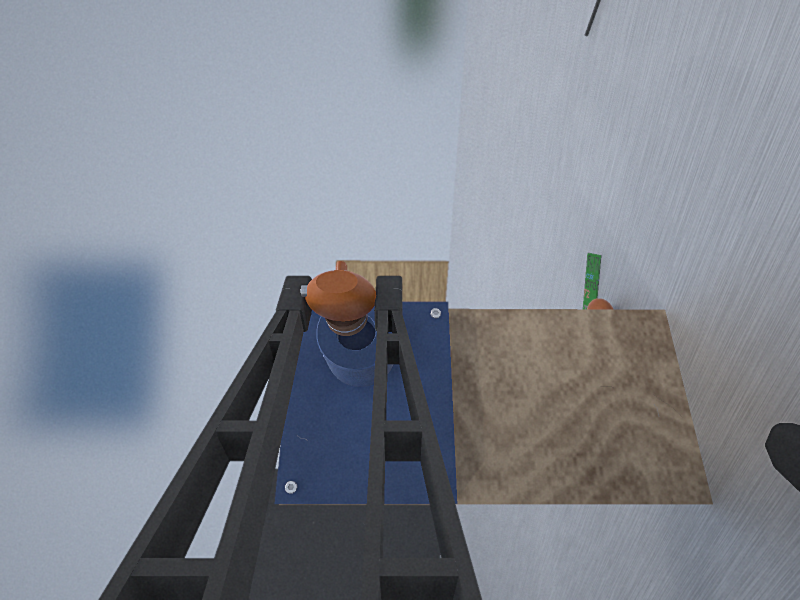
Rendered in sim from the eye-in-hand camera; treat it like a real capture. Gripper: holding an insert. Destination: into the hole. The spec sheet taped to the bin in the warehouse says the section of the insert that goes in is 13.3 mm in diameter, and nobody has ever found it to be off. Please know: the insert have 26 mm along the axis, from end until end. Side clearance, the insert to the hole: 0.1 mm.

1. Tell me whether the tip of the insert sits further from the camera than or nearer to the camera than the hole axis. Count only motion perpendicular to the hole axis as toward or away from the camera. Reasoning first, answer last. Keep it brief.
Tip at [347, 317], hole at [356, 330]
Gap along the axis ≈ 11.1 mm
Pushed straight in, it lands at [350, 328]
Its miss has a component of 3.7 px further from the camera
Scale that way ≈ 2.72 px/mm
Offset = 3.7 / 2.72 = 1.4 mm
Answer: Further

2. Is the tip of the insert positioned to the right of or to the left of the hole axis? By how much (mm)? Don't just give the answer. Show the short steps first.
Tip at [347, 317], hole at [356, 330]
Gap along the axis ≈ 11.1 mm
Pushed straight in, it lands at [350, 328]
Its miss has a component of 5.0 px to the left
Scale that way ≈ 2.91 px/mm
Offset = 5.0 / 2.91 = 1.7 mm
Answer: 1.7 mm left
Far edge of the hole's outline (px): [351, 313]
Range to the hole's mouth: 15.6 cm
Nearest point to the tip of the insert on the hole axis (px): [353, 319]
